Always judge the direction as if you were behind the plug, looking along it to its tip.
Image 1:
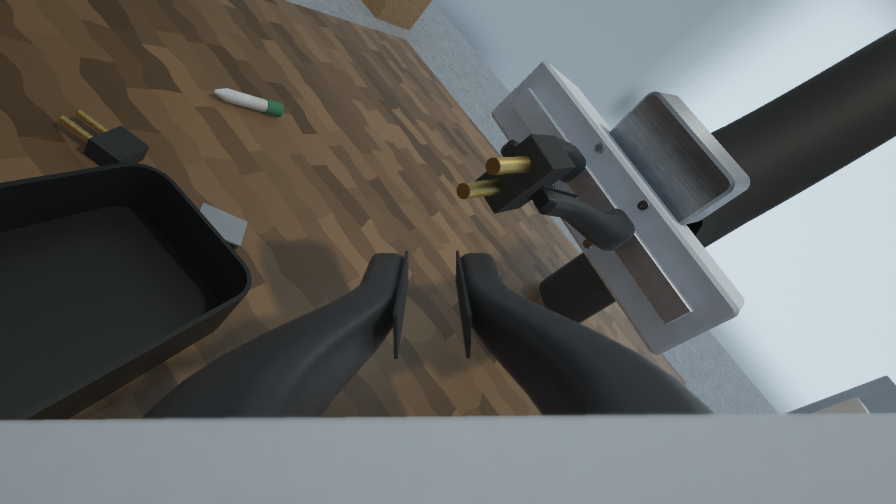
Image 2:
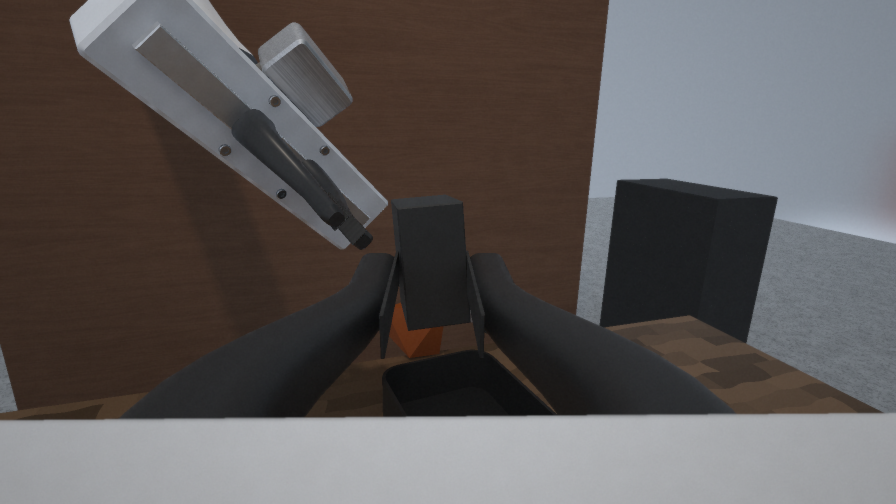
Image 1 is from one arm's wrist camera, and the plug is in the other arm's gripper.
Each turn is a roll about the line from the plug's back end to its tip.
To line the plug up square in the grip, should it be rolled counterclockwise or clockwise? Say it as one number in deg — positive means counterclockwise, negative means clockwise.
-4.5

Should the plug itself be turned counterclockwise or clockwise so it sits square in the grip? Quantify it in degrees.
clockwise, 4.5°
